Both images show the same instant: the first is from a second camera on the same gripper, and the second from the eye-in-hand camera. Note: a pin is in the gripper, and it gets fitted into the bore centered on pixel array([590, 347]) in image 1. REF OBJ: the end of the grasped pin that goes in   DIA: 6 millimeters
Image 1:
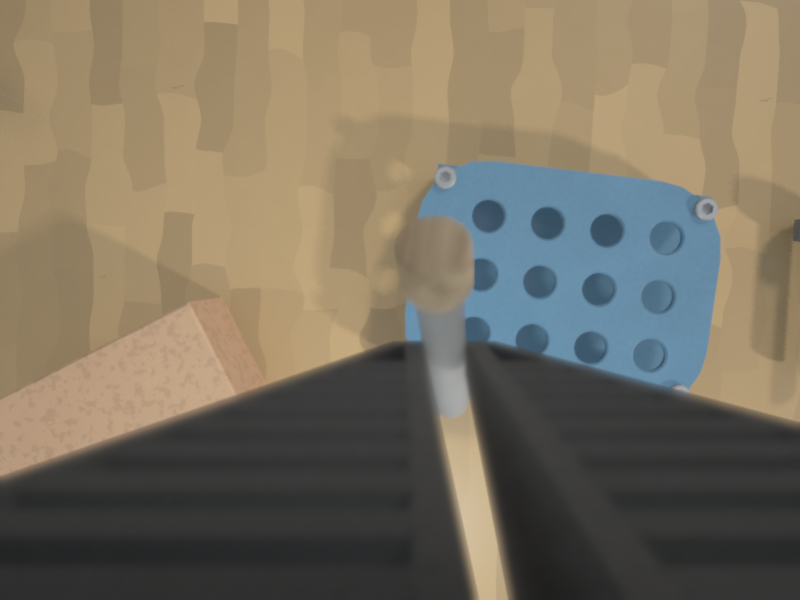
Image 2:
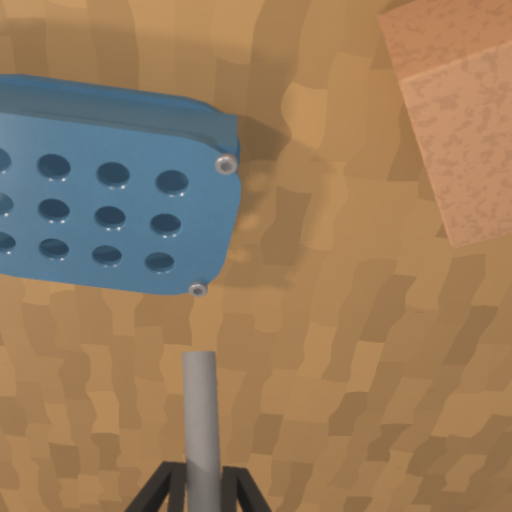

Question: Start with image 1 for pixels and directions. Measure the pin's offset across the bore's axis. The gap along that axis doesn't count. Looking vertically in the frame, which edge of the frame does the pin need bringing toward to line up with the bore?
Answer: The top edge
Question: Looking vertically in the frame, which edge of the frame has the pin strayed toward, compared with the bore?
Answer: The bottom edge
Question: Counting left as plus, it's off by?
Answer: 36.8 mm
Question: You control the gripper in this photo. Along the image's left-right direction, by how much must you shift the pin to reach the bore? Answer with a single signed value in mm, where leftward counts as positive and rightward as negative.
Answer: -36.8 mm
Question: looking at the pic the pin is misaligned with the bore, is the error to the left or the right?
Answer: to the left
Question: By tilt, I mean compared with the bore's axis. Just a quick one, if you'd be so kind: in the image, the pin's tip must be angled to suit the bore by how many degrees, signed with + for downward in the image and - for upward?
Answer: -32°
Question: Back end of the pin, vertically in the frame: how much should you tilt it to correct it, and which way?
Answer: 32°, down
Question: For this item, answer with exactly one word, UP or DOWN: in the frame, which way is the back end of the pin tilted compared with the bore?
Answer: UP
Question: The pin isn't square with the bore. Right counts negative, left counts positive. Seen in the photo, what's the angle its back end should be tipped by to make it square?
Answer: -5°
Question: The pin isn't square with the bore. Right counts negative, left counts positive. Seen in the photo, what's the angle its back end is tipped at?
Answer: 5°
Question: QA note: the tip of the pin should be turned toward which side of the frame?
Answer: Left
